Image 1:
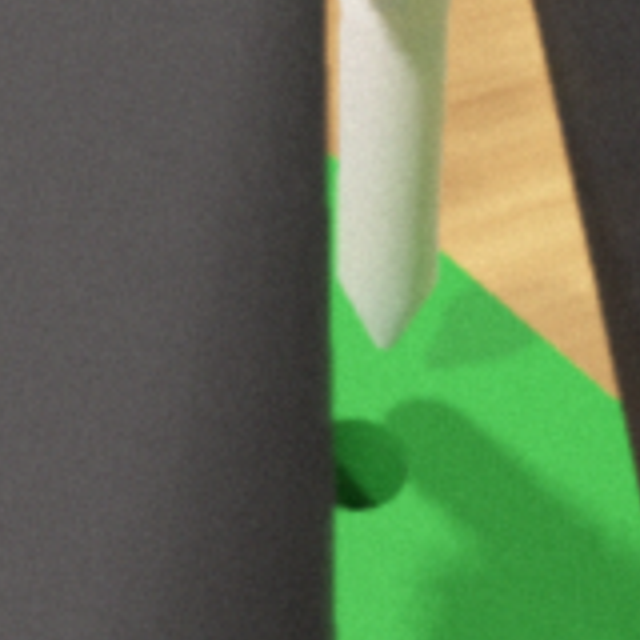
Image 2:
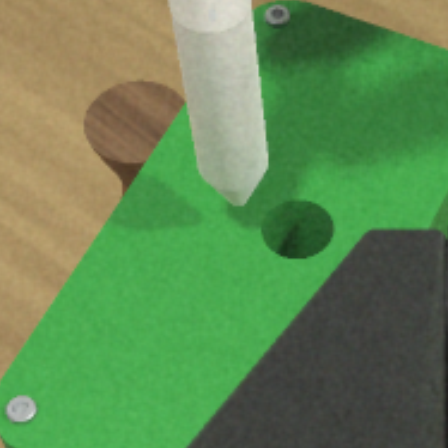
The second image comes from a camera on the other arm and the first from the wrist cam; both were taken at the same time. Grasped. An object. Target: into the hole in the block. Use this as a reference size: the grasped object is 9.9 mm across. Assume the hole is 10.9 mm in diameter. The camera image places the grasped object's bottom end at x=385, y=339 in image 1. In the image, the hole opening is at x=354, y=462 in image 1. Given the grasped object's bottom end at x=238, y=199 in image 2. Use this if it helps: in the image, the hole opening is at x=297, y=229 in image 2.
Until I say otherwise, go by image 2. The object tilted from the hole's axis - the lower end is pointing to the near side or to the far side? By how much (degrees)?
0°
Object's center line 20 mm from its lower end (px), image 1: x=390, y=181
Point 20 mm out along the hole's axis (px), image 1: x=357, y=307
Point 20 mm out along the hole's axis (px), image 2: x=290, y=145
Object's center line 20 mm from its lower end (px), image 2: x=225, y=110
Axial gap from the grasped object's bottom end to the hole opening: 8.4 mm
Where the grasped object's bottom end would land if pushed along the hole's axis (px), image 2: x=243, y=233
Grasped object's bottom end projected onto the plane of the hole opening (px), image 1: x=383, y=401
